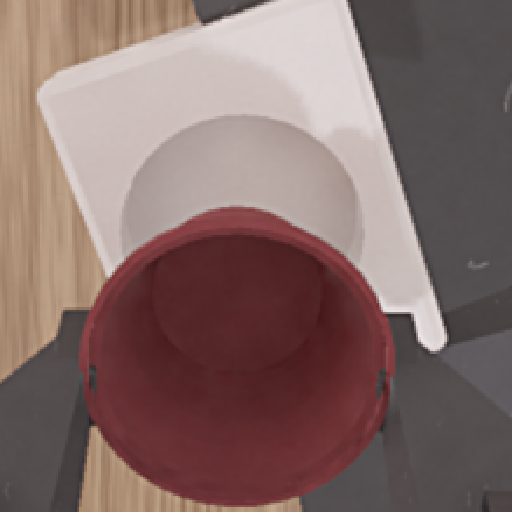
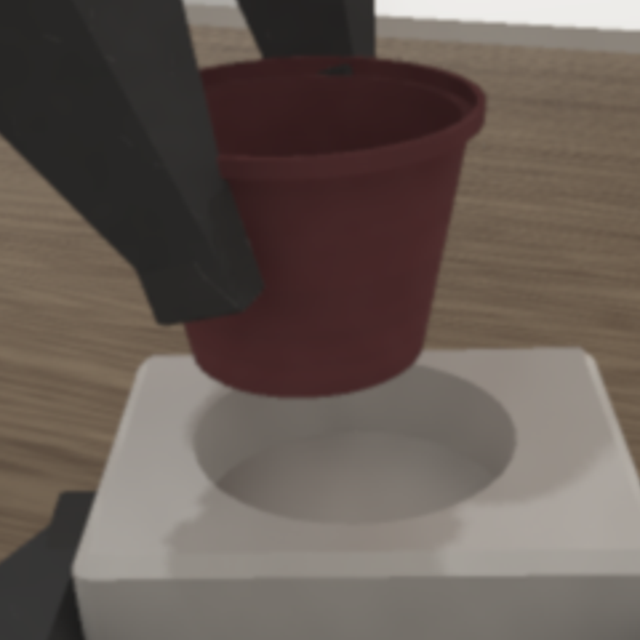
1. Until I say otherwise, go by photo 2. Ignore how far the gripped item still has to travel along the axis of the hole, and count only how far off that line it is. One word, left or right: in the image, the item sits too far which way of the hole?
left
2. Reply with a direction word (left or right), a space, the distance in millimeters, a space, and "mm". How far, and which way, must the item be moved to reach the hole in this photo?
right 5.5 mm
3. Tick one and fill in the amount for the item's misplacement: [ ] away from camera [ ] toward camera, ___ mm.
Away from camera, 2.8 mm
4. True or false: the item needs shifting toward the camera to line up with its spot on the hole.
True
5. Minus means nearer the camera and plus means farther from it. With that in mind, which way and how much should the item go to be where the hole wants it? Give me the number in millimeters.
-2.8 mm
